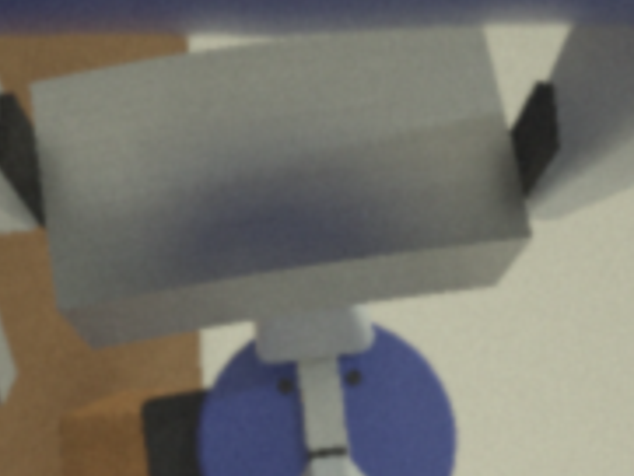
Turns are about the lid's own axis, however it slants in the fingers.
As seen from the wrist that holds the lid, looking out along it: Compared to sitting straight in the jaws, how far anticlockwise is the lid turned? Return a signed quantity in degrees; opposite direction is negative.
8
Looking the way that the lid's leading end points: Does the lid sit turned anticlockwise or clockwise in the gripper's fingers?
Anticlockwise
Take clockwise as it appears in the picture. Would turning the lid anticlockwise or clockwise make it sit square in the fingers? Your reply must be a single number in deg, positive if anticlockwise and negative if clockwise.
-8
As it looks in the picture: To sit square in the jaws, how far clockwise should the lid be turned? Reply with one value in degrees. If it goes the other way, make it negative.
8
